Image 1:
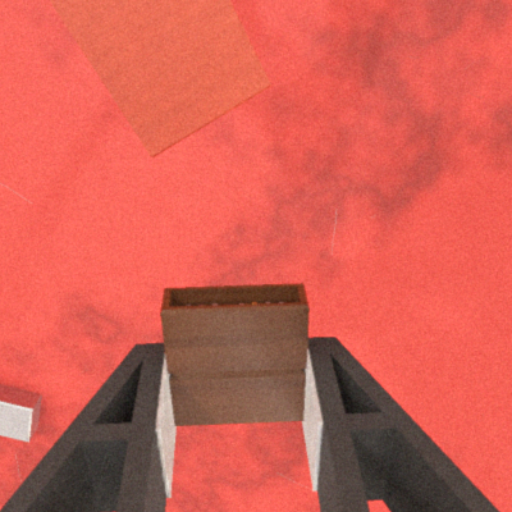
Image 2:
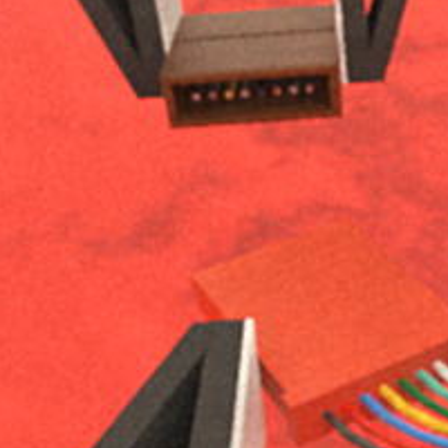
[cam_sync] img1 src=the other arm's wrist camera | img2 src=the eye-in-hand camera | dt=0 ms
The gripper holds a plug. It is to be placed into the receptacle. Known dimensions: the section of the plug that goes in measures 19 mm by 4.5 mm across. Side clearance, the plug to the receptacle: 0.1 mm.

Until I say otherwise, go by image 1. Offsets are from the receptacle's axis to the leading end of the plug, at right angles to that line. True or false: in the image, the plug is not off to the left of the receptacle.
False
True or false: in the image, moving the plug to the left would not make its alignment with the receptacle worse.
False
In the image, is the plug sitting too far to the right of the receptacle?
No
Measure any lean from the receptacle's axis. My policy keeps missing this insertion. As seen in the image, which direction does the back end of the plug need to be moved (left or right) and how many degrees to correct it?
Right, 28 degrees
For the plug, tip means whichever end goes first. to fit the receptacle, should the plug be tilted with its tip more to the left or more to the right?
left
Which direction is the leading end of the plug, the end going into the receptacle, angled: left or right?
right
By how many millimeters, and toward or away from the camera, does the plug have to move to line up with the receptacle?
10 mm toward the camera.
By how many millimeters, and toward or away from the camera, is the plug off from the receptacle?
10 mm away from the camera.
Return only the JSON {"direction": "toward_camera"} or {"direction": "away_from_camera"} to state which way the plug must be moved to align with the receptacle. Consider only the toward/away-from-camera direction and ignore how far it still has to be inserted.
{"direction": "toward_camera"}
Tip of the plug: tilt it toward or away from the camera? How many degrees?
Away, 3°
